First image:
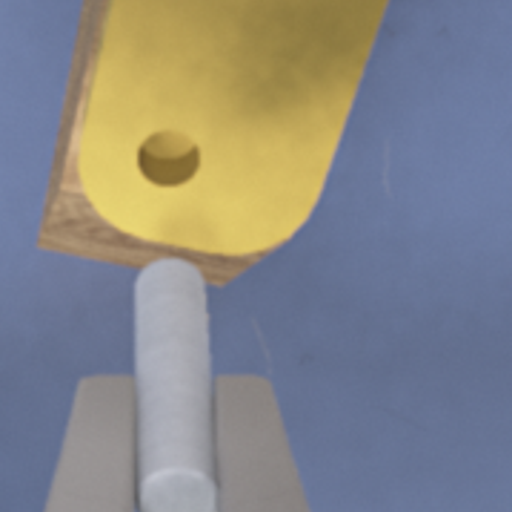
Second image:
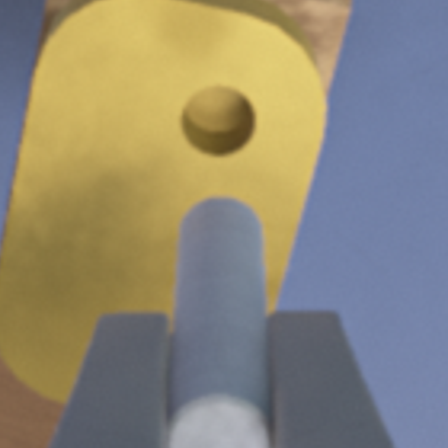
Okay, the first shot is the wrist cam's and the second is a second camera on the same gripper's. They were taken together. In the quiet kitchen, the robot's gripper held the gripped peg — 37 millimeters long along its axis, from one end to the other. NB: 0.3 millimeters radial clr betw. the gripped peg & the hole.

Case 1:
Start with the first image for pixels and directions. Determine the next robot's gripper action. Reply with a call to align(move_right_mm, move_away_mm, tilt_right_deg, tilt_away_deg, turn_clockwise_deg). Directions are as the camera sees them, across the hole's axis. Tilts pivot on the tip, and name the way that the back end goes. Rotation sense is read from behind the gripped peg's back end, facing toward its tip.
align(0.0, 0.0, -1, 0, 0)
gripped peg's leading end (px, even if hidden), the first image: (170, 286)
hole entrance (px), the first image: (168, 159)
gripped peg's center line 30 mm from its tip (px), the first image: (175, 453)
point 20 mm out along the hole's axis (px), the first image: (169, 237)
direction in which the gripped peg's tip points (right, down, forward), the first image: [-0.01, -0.60, 0.80]
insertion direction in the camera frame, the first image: [0.00, -0.61, 0.79]
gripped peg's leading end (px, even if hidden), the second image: (221, 233)
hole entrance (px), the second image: (218, 121)
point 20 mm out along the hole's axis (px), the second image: (219, 188)
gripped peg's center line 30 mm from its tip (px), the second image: (219, 395)
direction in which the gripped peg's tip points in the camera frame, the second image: [-0.01, -0.42, 0.91]
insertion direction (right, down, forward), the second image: [-0.02, -0.42, 0.91]
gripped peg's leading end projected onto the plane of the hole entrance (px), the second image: (219, 121)
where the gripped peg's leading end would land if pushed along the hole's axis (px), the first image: (168, 158)

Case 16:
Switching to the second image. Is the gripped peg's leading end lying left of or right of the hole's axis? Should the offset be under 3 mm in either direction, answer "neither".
neither
